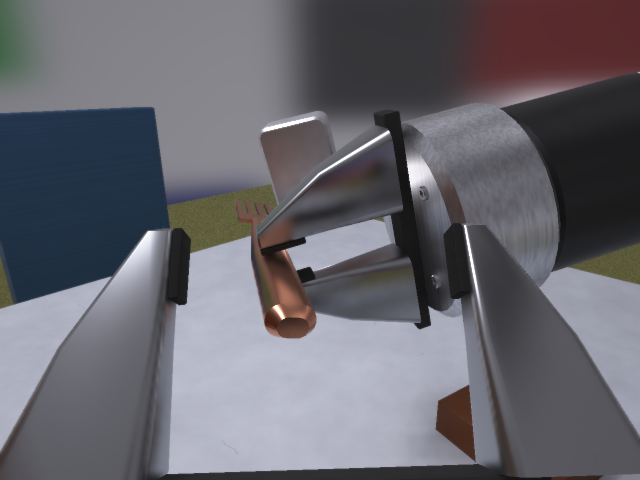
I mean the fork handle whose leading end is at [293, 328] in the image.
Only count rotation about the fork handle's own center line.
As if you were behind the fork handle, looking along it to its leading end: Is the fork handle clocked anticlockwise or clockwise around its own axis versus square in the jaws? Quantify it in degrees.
24 degrees anticlockwise
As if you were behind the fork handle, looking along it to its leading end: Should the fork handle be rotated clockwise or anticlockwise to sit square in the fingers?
Clockwise
